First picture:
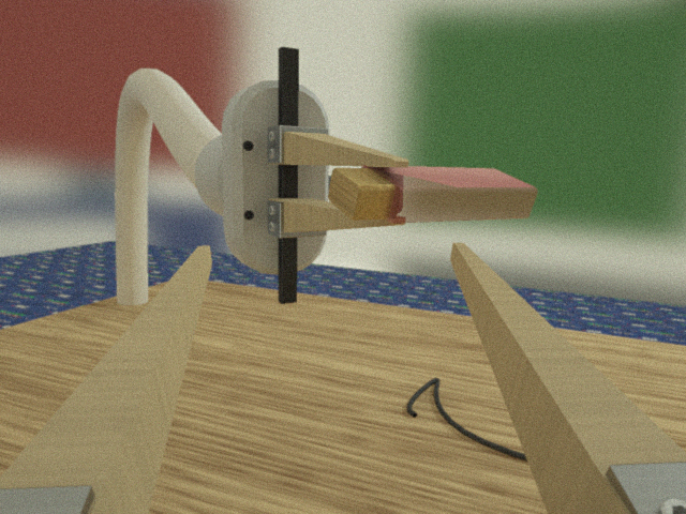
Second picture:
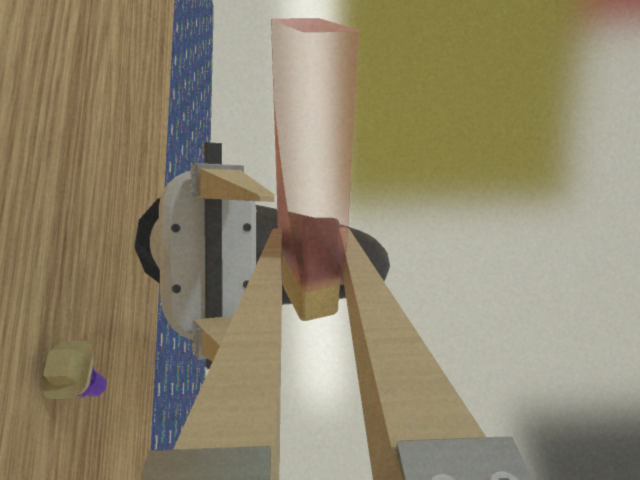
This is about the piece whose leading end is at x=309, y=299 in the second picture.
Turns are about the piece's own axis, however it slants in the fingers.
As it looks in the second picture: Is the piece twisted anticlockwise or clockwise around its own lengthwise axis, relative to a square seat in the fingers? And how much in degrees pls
anticlockwise, 17°
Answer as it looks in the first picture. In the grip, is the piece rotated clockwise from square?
yes
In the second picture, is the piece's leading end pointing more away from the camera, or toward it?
away
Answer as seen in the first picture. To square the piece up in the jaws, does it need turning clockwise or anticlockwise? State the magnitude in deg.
anticlockwise, 17°
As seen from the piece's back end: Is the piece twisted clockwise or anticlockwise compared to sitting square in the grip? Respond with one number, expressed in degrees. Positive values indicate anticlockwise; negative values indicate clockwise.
17
